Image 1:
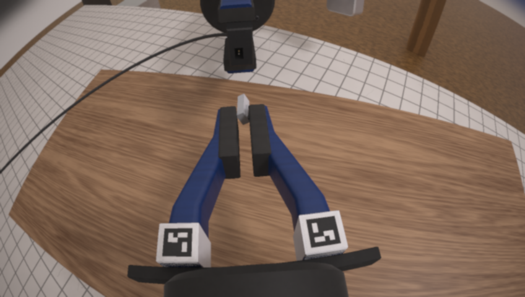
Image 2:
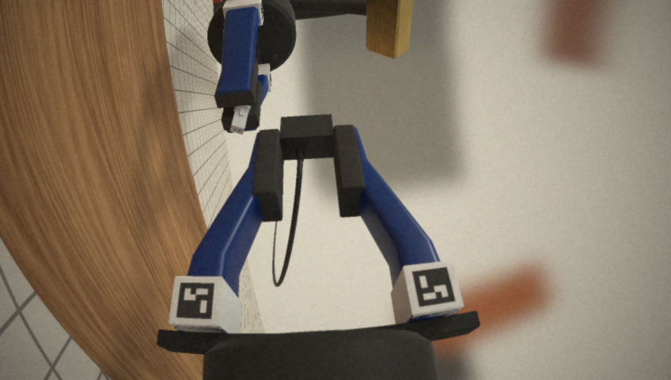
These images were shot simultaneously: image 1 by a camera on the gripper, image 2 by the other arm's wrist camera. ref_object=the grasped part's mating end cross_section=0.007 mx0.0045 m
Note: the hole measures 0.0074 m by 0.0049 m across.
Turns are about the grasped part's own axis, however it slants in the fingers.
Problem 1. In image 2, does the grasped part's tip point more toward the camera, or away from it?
Toward
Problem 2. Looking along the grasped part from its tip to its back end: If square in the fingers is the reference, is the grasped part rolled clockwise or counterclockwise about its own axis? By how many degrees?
Clockwise, 25.9°
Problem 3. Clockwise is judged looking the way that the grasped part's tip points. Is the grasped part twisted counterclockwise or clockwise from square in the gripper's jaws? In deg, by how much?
Counterclockwise, 25.9°
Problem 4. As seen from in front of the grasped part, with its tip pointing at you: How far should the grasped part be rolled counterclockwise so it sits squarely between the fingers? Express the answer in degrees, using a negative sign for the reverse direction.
25.9
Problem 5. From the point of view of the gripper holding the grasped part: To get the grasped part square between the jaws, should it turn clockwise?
Yes
